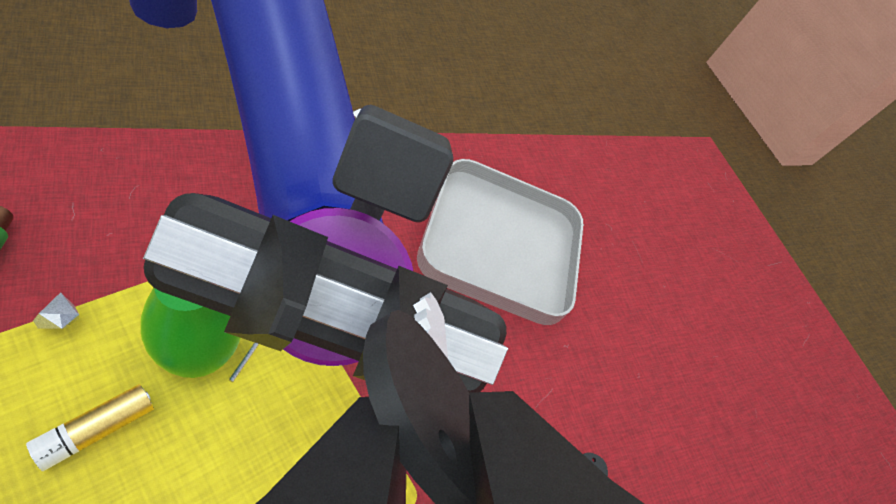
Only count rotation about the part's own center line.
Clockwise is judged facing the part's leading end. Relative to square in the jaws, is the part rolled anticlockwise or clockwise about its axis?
clockwise
